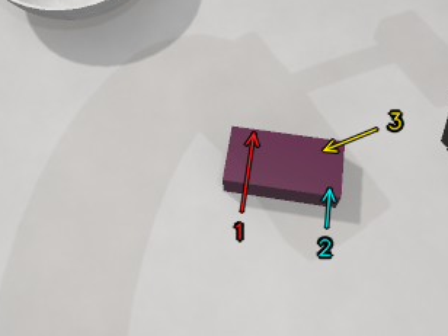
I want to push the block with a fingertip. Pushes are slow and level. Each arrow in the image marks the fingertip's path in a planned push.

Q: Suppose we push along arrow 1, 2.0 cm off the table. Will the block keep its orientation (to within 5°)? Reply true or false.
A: false

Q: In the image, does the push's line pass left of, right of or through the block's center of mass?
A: Left of it

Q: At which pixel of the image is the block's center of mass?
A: (283, 166)

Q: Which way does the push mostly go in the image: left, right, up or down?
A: up
